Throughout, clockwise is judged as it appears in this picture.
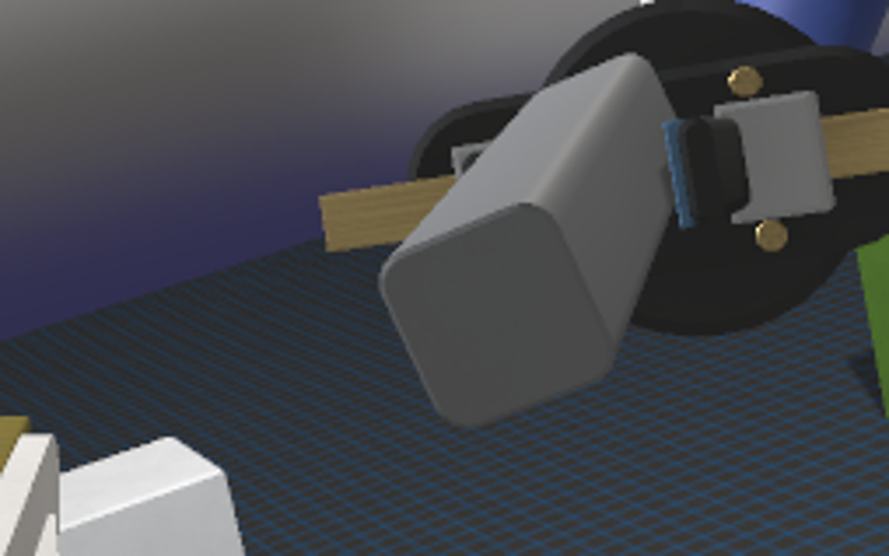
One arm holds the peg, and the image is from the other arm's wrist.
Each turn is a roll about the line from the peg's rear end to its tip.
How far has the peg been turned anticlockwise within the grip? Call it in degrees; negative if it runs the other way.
14.2
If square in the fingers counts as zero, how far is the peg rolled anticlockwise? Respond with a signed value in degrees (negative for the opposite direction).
14.2
